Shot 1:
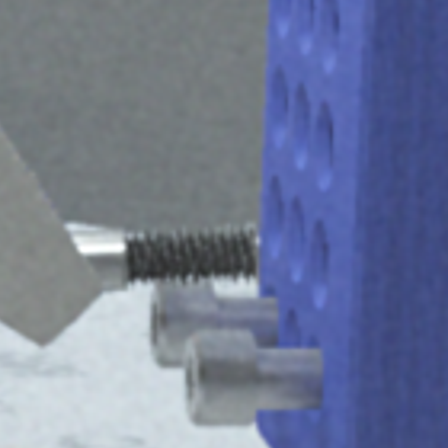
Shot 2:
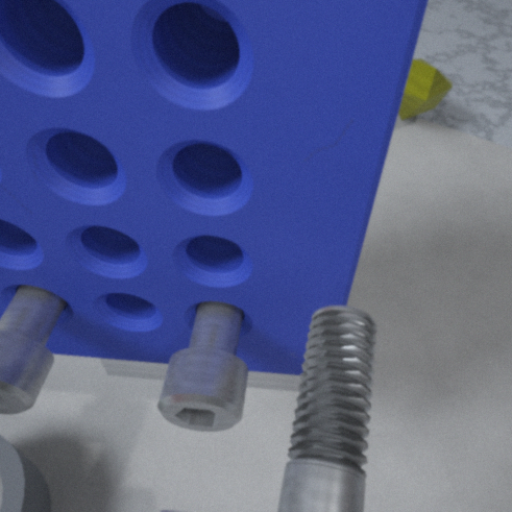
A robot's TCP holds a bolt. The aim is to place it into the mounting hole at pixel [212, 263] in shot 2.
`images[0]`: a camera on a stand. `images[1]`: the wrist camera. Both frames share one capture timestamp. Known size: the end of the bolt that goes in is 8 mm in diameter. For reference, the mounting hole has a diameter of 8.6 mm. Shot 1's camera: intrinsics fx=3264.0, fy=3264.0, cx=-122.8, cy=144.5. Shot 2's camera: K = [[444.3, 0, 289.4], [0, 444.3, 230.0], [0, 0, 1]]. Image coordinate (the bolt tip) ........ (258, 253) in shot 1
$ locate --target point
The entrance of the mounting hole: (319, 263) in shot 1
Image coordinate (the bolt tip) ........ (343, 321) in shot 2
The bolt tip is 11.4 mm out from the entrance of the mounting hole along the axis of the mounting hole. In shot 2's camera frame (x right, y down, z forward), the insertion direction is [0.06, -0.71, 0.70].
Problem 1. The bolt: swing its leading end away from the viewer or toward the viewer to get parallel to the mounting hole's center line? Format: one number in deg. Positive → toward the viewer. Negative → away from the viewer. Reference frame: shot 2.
-5

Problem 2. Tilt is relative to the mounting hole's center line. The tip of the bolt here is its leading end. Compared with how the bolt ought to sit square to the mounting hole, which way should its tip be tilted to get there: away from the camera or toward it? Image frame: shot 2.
Away from the camera

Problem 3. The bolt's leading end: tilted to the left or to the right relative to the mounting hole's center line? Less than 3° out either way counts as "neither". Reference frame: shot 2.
right

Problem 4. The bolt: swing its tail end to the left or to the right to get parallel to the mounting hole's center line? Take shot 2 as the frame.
right

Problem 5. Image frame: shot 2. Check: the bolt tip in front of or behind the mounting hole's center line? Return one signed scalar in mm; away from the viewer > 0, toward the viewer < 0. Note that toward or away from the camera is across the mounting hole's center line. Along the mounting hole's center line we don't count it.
-6

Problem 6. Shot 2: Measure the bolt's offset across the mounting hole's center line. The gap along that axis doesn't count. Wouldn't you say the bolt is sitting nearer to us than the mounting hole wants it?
Yes

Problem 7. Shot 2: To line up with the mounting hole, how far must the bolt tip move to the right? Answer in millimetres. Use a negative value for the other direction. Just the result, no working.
-18
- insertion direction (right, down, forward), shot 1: [1.00, 0.01, 0.07]
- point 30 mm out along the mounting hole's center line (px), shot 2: (157, 497)
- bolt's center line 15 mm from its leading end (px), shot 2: (327, 456)
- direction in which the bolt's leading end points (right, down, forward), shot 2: [0.19, -0.75, 0.63]
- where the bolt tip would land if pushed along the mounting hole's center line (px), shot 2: (341, 250)
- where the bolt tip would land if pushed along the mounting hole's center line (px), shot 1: (349, 253)

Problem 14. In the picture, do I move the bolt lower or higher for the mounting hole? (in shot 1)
Move it lower in the picture.

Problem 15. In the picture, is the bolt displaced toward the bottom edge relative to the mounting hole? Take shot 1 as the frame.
No
